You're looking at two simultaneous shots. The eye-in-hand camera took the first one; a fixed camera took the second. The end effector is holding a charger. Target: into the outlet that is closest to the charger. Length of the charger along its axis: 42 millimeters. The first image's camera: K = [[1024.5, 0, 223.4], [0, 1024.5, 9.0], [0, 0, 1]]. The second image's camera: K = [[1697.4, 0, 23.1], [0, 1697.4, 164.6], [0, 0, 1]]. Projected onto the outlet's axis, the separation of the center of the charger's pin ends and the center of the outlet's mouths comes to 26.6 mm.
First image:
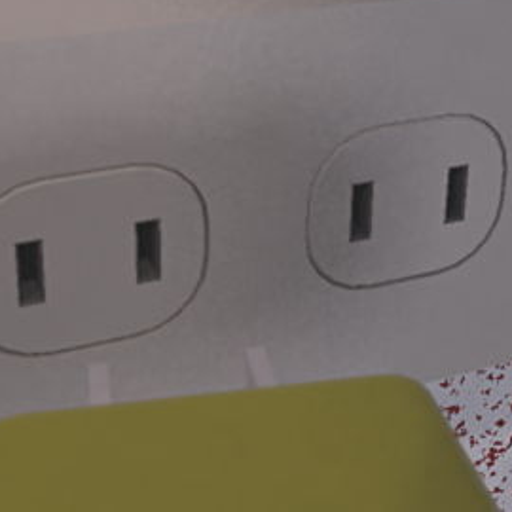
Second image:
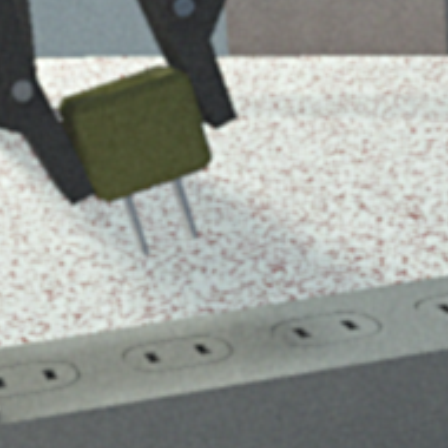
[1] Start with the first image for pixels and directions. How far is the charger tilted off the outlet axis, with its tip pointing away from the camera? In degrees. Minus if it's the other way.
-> +8
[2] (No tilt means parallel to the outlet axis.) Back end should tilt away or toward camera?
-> away
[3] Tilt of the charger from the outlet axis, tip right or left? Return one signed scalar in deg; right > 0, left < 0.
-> +9
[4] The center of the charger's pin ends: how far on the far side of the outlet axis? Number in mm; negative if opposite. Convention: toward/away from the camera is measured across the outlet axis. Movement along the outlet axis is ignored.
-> -3.0
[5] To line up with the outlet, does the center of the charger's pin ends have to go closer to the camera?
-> No
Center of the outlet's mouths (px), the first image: (90, 262)
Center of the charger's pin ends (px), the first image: (177, 386)
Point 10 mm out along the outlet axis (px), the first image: (113, 315)
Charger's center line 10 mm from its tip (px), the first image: (193, 467)
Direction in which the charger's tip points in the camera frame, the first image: [-0.16, -0.23, 0.96]
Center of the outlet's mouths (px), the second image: (177, 353)
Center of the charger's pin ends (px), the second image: (169, 245)
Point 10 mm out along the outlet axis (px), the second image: (173, 314)
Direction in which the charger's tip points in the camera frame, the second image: [0.30, 0.94, 0.17]
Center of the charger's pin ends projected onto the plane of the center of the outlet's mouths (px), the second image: (178, 348)
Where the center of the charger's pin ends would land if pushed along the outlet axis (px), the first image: (101, 229)
